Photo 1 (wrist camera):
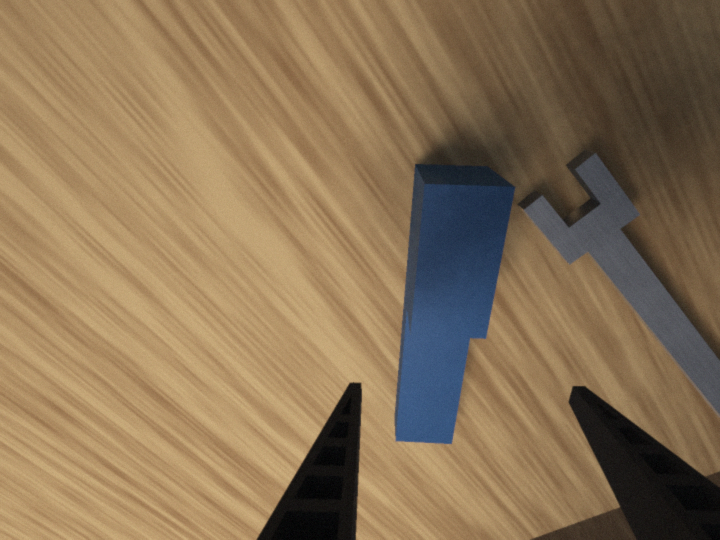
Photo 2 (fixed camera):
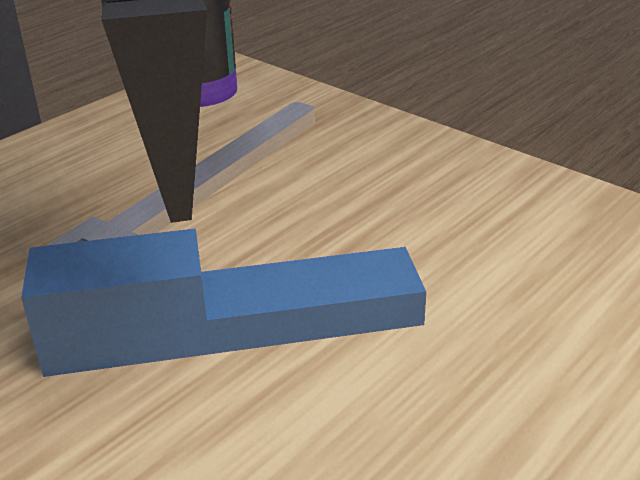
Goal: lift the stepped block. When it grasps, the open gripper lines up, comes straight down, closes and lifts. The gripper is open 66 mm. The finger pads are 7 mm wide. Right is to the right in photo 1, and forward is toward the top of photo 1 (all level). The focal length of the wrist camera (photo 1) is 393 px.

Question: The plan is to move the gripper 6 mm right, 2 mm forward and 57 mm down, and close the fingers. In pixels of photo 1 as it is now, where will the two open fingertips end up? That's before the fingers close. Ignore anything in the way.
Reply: (378, 298) and (527, 299)

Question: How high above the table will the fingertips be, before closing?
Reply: 19 mm

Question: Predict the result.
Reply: It's held firmly, and lifts cleanly.

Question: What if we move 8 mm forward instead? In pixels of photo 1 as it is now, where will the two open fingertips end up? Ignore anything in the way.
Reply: (361, 370) and (576, 374)

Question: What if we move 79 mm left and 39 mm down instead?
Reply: (178, 319) and (333, 320)

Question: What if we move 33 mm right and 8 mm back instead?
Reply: (461, 411) and (669, 415)

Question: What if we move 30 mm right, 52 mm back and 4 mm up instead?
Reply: (442, 510) and (626, 515)
